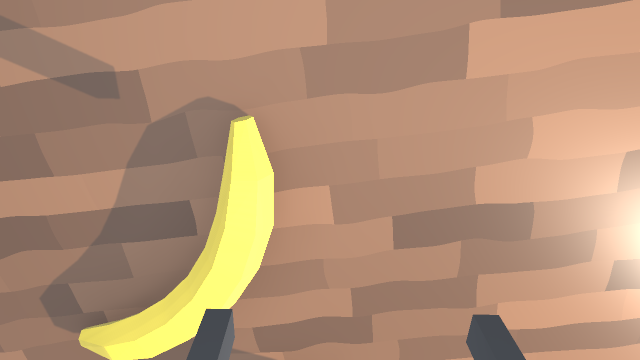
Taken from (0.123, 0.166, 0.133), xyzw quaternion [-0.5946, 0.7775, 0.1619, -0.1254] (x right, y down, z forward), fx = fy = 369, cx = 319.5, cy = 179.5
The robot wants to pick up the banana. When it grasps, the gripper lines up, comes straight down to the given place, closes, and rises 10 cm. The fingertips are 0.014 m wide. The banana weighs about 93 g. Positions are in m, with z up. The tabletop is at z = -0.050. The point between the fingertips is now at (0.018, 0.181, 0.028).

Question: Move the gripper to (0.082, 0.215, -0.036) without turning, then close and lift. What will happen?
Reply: It slips out of the fingers as they lift.
